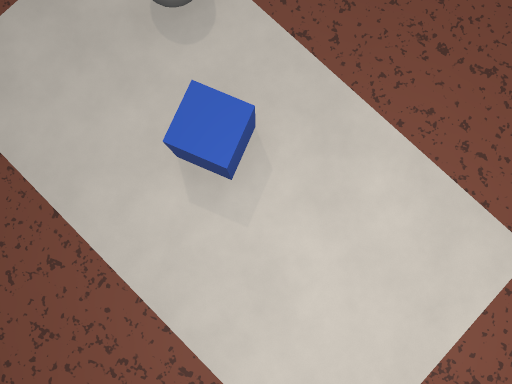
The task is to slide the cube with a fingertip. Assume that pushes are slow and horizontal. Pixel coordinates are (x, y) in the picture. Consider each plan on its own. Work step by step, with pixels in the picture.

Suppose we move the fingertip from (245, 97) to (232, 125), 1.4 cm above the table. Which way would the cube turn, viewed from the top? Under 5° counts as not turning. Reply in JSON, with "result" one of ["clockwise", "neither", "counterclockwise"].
Center of mass: (213, 133)
Looking along the push, its line passes 1.1 cm left of the center of mass.
Pushing on the left turns it clockwise.
Answer: {"result": "clockwise"}

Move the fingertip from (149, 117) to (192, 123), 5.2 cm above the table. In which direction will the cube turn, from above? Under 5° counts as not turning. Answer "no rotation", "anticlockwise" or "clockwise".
Center of mass: (213, 133)
The line of the push goes through the center of mass.
That leaves almost no lever to turn it.
Answer: no rotation
